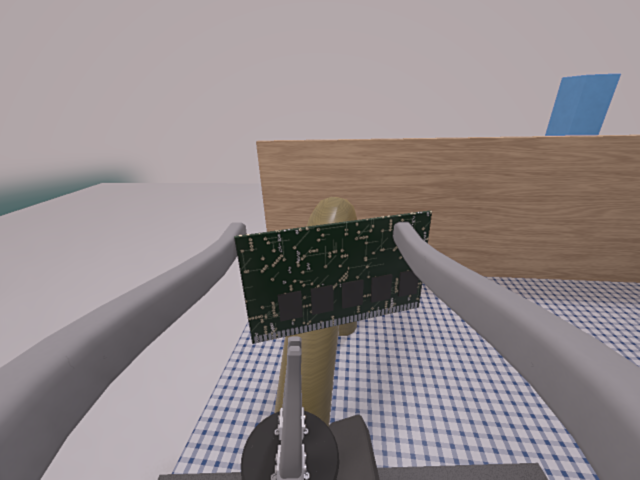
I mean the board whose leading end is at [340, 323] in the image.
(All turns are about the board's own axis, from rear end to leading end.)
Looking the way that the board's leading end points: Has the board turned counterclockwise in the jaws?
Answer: Yes
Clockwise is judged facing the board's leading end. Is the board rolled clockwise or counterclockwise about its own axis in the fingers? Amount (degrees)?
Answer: 16° clockwise
